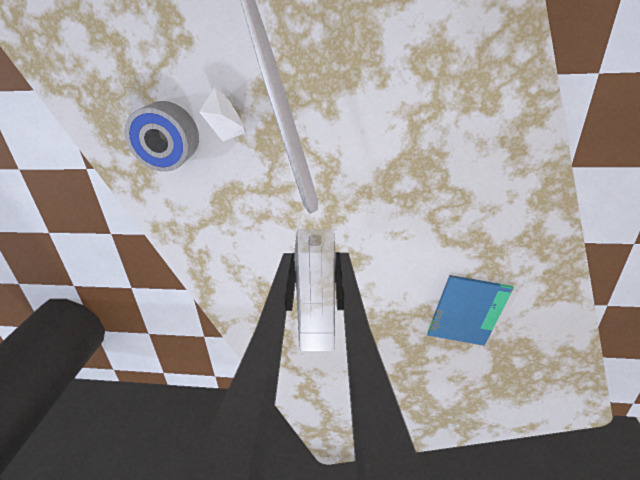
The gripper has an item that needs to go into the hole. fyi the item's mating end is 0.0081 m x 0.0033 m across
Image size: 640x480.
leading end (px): [313, 211]
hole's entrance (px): [315, 240]
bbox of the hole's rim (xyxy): [308, 234, 321, 246]
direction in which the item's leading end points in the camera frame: [0.29, 0.91, 0.31]

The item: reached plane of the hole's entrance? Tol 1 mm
yes
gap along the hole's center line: 0.5 mm
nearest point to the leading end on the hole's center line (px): [315, 238]
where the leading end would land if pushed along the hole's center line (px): [313, 212]

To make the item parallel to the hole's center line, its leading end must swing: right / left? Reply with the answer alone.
left

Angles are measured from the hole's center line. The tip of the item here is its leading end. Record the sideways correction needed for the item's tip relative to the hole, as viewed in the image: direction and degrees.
Left, 16°

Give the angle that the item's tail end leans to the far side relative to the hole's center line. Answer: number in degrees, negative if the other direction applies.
9

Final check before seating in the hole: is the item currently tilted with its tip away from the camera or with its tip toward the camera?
It is tilted with its tip 9° toward the camera.

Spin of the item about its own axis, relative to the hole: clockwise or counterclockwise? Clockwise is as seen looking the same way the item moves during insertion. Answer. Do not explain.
clockwise

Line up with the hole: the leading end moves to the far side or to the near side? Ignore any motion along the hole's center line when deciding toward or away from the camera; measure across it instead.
near side

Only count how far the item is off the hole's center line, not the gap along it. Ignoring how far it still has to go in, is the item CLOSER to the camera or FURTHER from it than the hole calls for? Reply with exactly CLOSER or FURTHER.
FURTHER
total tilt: 18°
